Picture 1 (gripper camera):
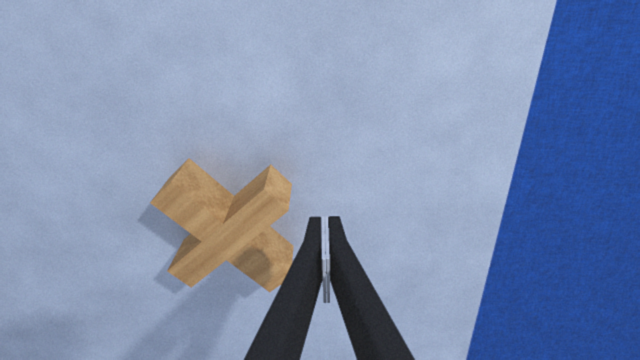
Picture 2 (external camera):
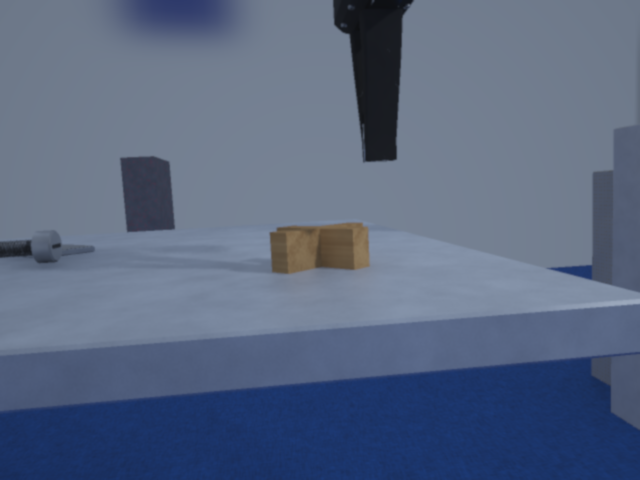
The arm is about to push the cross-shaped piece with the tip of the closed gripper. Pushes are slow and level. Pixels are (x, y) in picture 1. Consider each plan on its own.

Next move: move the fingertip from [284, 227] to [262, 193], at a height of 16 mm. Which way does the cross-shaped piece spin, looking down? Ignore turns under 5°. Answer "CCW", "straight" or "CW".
CCW

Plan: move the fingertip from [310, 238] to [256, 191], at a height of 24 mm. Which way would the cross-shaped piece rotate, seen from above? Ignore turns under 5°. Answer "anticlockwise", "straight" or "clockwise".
anticlockwise

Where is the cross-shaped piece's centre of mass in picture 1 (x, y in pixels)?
[230, 226]

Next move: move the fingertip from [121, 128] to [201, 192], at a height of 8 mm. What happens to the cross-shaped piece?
It slides along with almost no turn.

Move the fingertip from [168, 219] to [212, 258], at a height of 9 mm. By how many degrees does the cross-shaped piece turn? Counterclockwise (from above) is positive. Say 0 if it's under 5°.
36

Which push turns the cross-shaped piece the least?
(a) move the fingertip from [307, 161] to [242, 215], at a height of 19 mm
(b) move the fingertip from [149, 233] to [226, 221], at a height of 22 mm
(a)

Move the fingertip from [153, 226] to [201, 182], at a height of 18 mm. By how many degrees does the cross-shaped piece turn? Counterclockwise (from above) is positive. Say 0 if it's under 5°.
-34

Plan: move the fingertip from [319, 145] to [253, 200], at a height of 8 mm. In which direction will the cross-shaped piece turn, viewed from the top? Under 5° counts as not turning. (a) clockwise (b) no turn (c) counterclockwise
b

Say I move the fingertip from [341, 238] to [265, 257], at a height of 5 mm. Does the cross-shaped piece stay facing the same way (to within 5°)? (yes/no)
no

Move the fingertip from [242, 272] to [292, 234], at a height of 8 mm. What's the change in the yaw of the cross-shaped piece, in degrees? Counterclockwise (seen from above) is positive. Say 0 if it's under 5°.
42
